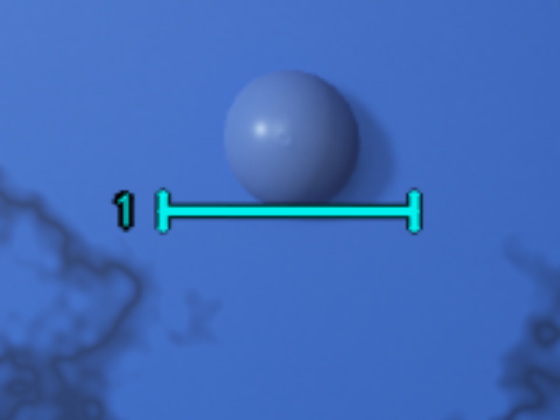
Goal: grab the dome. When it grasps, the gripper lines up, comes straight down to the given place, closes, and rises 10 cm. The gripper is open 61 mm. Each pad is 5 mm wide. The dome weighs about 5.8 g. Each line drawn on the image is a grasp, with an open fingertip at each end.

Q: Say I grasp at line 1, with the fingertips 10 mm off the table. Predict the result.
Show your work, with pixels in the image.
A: Open fingertips: (163, 211) and (414, 211)
Way in: clear.
Between the pads: nothing. They close 1 mm to the side of it.
Answer: The fingers miss it, and close on air.
